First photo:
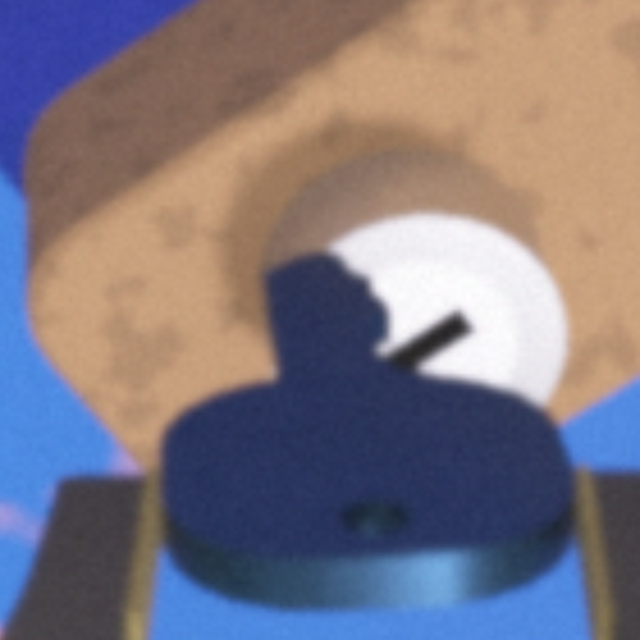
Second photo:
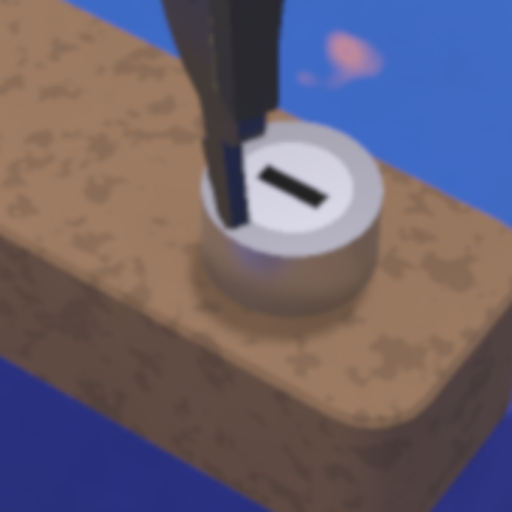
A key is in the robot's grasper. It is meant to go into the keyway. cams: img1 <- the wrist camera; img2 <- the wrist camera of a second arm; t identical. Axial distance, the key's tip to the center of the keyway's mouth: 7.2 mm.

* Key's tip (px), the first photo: (321,267)
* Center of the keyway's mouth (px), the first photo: (418,349)
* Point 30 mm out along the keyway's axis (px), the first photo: (475,584)
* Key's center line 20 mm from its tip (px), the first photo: (346,393)
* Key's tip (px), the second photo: (229,217)
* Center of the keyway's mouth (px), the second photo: (292,187)
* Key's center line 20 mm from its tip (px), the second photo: (216,101)
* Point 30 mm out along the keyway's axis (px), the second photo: (299,4)
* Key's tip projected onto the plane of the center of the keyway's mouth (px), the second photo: (229,258)
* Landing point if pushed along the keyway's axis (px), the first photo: (312,218)

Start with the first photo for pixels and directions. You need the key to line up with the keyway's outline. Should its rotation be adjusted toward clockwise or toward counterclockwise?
It should be adjusted toward counterclockwise.

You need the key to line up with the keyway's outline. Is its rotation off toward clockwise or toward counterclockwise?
It's off toward clockwise.

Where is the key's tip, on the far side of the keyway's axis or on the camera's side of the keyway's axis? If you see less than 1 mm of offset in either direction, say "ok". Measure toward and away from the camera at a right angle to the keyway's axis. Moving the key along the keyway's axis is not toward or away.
Camera's side

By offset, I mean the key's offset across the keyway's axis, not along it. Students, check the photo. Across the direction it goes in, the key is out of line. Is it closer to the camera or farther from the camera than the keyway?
Closer

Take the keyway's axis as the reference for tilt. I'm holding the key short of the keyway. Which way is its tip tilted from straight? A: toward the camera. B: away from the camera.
B

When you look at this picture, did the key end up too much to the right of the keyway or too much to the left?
left
